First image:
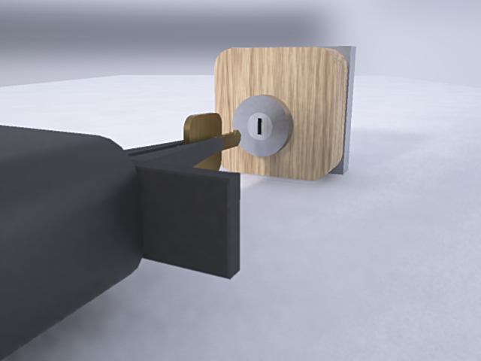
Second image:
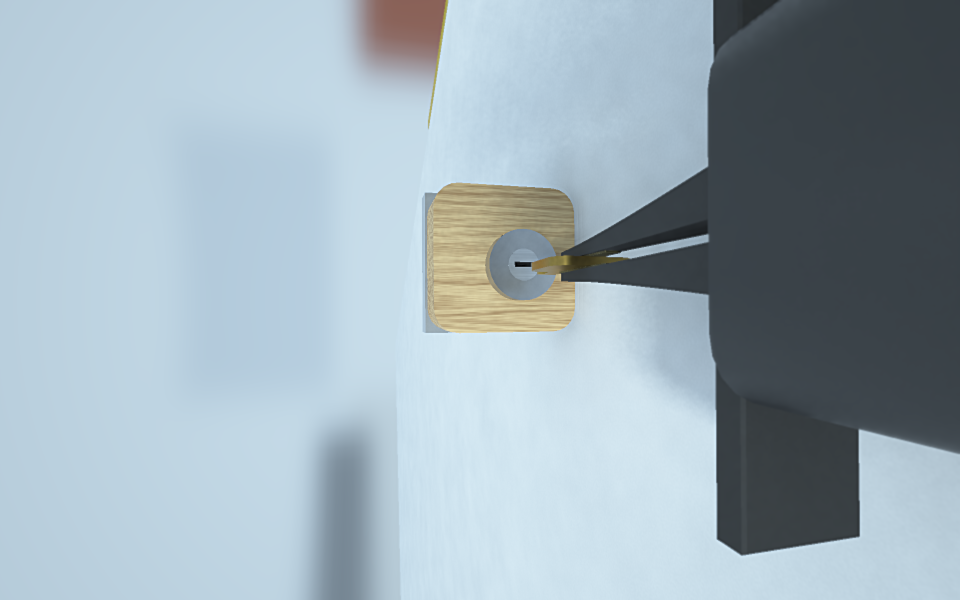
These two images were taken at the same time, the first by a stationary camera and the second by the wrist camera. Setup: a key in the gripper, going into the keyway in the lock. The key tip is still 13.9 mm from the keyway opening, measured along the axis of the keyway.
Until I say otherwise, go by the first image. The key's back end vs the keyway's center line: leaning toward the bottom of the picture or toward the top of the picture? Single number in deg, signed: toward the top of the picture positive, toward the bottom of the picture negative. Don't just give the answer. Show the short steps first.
Tip at (239, 136)
10 mm back along its center line: (229, 139)
If it were straight, that would be at (230, 140)
The difference has a component of 0.8 px toward the top of the picture
At about 2.15 px/mm, that's 0.8 / 2.15 = 0.4 mm
Its back end leans asin(0.4 / 10) = 2° that way, so its tip points toward the bottom of the picture
So: +2
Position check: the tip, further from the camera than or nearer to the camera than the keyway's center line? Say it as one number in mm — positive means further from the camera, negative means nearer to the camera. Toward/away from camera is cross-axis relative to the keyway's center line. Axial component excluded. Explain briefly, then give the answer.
The first image: tip at (239, 136), keyway at (259, 126)
The second image: tip at (543, 272), keyway at (523, 264)
Let g be the gap along the axis, d the offset away from the first image's camera, and s the offset downward in the first image
s ≈ 1.7 mm
In the first image it looks 10.9 mm out along the axis: 0.42 g + 0.91 d - 0.01 s = 10.9
In the second image it looks 5.5 mm across the axis (down is positive): 1.0 d - 0.08 s = 5.5
Solving: g = 13.8 mm, d = 5.6 mm
So: +5.6
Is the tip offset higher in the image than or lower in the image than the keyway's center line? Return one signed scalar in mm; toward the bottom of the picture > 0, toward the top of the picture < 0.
+1.7
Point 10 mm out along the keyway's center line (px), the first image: (251, 129)
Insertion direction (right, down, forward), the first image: [0.43, -0.24, 0.87]
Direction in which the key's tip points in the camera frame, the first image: [0.44, -0.20, 0.88]
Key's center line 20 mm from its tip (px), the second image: (562, 268)
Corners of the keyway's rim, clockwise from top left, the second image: (514, 261), (533, 262), (533, 267), (514, 266)
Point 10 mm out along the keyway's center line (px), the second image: (531, 262)
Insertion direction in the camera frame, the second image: [-0.24, 0.02, 0.97]
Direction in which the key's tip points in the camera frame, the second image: [-0.20, 0.02, 0.98]
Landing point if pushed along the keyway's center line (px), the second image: (531, 275)
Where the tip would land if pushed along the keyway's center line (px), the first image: (251, 132)
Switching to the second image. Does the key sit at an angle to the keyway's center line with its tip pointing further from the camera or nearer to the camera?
Further
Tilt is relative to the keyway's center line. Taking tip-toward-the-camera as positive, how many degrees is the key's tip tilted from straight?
-2 degrees
